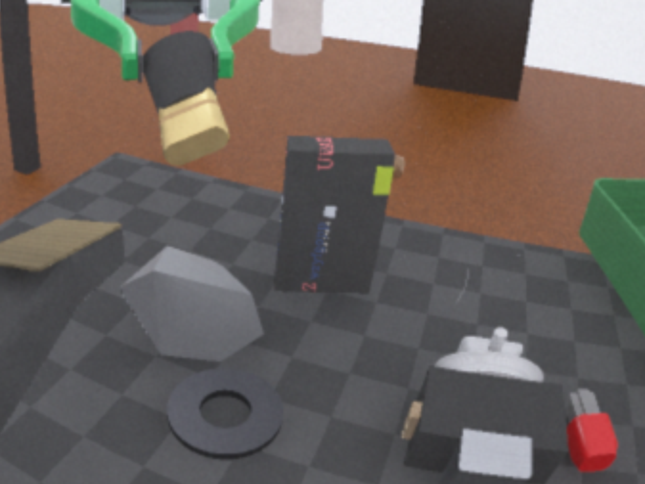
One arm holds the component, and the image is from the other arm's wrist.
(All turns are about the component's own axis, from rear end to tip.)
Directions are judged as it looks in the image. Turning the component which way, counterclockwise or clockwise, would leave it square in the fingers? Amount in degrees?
23.5° clockwise
